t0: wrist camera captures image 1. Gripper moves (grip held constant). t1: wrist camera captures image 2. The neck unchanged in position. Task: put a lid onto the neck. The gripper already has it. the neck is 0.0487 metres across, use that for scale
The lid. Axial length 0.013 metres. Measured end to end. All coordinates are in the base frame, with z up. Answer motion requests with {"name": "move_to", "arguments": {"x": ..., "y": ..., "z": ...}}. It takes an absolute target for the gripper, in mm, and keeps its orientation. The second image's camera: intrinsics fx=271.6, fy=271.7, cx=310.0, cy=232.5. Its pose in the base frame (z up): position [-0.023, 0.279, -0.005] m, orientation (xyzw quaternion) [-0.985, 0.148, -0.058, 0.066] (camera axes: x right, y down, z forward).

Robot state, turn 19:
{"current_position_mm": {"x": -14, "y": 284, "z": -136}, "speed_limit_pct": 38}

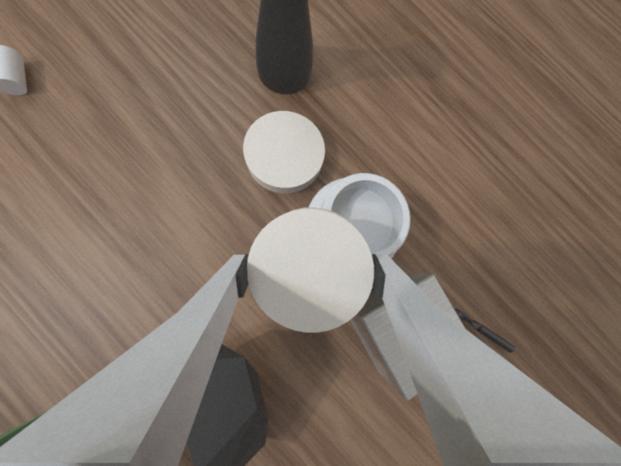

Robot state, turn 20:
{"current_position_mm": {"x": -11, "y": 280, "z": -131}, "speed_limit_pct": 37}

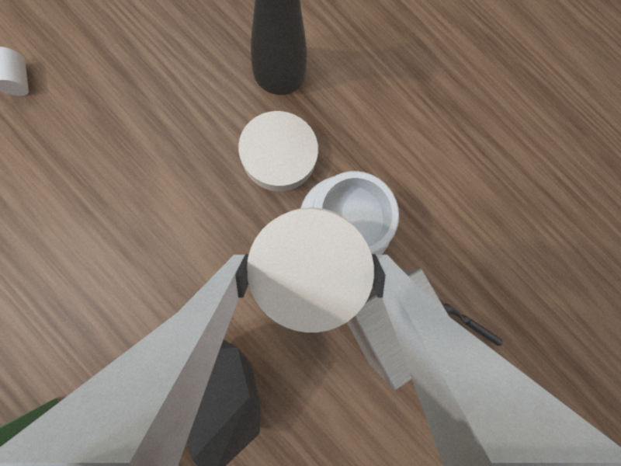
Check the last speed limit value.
37%
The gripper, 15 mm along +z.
{"name": "move_to", "arguments": {"x": -11, "y": 280, "z": -116}}
